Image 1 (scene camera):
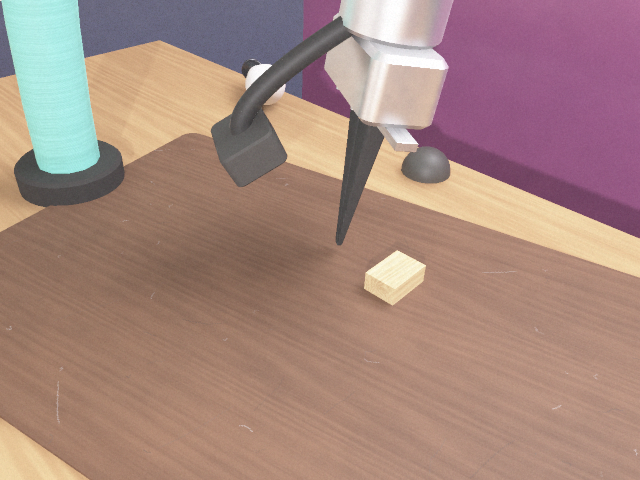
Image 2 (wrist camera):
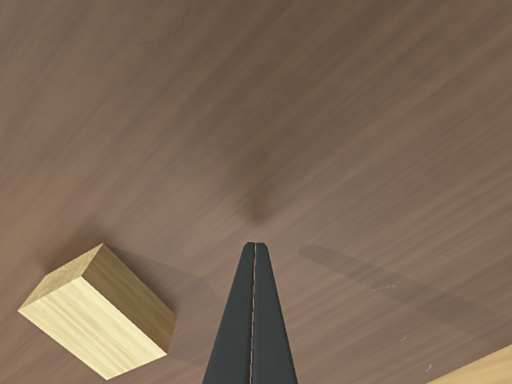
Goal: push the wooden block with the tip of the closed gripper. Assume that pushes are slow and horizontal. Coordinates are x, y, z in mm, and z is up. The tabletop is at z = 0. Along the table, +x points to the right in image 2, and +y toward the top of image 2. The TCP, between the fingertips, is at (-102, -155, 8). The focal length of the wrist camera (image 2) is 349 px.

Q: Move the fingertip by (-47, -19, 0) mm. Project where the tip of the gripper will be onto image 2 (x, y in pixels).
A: (103, 294)

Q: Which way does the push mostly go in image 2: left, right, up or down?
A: left

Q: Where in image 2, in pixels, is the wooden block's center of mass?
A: (105, 314)

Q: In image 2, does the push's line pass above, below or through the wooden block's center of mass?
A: Above it

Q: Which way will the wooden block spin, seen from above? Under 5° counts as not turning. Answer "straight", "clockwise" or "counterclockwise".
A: counterclockwise
